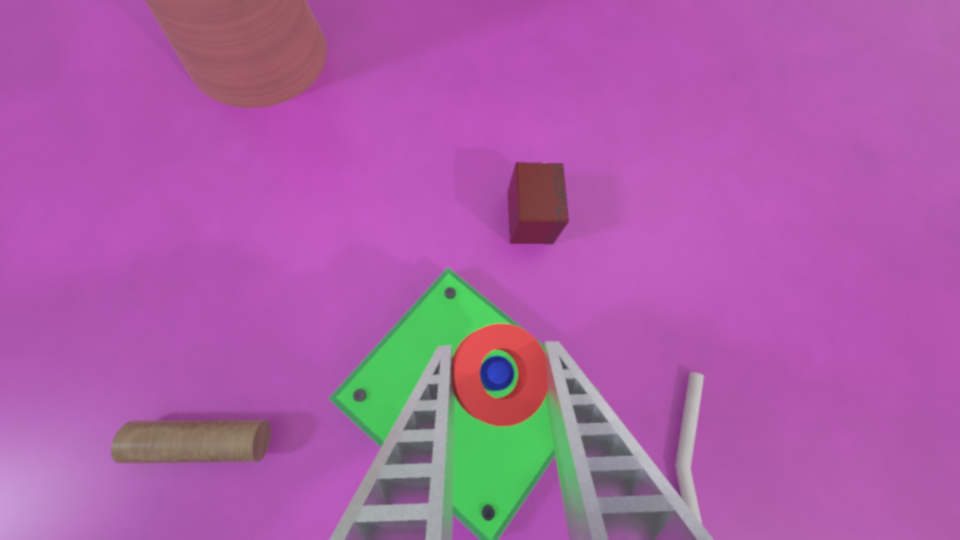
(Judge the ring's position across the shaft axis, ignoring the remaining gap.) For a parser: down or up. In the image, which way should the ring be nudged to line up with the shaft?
up
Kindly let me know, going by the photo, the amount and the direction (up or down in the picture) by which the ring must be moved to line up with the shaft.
Up, 0.7 mm
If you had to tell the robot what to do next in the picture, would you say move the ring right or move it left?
I'd say move it right.
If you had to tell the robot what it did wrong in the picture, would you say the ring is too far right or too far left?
I'd say it's too far left.
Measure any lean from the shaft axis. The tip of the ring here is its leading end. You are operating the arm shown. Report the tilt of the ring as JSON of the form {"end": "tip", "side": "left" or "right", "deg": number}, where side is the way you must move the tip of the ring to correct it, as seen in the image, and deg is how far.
{"end": "tip", "side": "right", "deg": 10}
